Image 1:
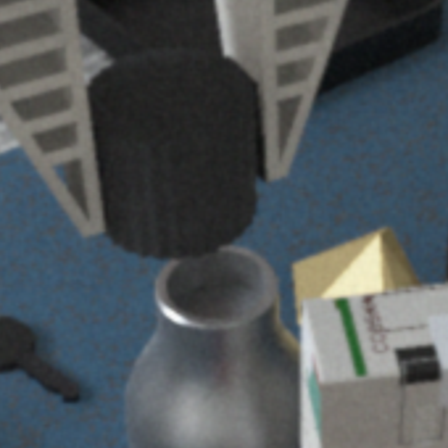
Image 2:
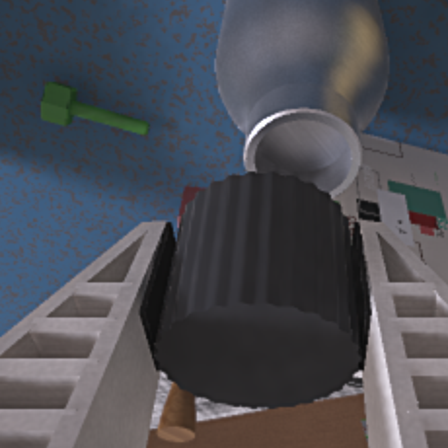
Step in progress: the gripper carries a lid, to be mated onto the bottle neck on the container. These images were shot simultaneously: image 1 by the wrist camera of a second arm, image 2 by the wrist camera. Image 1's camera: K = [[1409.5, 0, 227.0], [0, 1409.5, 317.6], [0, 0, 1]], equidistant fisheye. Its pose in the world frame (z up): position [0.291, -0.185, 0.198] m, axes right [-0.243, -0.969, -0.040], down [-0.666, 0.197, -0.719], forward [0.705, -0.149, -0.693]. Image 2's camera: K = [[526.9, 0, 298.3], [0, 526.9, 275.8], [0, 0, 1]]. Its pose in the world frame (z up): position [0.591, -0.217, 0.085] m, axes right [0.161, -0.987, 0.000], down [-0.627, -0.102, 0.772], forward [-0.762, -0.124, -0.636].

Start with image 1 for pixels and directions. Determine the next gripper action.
Shift the lid 7.3 mm to the right and 2.1 mm away from the viewer. Then push it straight on.
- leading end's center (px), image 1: [176, 206]
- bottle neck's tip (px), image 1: [216, 283]
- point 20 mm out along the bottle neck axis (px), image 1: [212, 213]
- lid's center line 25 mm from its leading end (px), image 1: [168, 108]
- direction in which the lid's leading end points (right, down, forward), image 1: [0.04, 0.72, 0.69]
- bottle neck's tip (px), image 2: [303, 162]
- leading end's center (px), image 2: [265, 238]
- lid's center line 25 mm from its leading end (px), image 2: [259, 345]
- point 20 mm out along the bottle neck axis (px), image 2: [303, 224]
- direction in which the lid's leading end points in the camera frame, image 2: [0.00, -0.77, 0.64]
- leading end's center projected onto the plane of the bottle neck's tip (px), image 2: [269, 160]
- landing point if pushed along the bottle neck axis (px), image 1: [183, 292]

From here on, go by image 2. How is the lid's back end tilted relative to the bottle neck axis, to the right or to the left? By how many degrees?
0°

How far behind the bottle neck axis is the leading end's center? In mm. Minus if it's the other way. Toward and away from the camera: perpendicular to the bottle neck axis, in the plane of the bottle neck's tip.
-0.2
